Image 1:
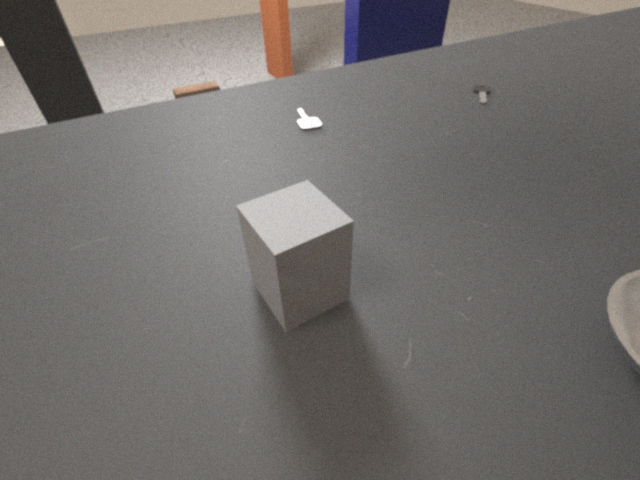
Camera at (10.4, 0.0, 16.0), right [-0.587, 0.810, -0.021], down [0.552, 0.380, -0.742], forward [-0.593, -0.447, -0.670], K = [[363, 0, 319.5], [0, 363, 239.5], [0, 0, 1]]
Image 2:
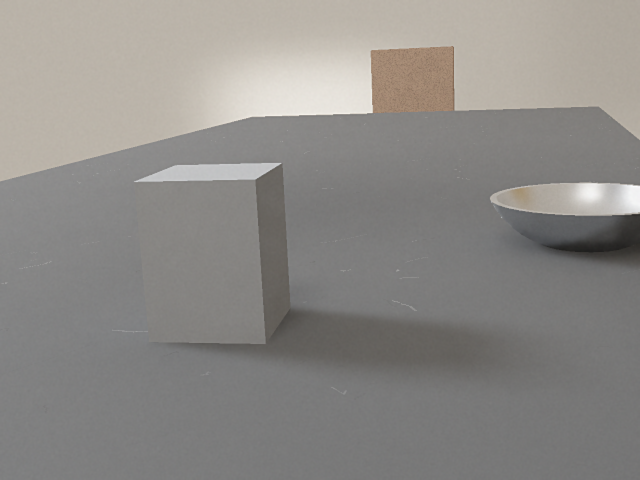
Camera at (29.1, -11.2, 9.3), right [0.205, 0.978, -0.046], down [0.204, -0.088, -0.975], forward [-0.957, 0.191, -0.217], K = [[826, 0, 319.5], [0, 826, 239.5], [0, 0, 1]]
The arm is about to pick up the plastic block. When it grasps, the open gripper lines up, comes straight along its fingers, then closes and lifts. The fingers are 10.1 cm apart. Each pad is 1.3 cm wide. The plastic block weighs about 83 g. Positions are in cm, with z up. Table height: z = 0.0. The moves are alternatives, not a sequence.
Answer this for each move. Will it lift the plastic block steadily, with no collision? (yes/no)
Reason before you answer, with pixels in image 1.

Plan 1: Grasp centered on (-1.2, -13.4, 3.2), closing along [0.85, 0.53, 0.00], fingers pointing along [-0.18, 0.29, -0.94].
Open fingertips: (236, 268) and (271, 163)
Their height above the table: 3.2 cm
Way in: clear.
The fingers overlap it by 1.9 cm from their tips.
They only catch its edge, so the first finger pushes it aside.
Answer: no

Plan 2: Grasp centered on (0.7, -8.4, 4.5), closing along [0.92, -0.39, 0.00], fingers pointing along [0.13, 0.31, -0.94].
Open fingertips: (197, 283) and (386, 205)
Their height above the table: 4.5 cm
Way in: clear.
The fingers overlap it by 1.3 cm from their tips.
Width at the pads: 4.0 cm
Once gripped, the pads press on it head-on.
Weight: about 83 g
Center of mass: (296, 255)
The pads can hold that.
Answer: yes
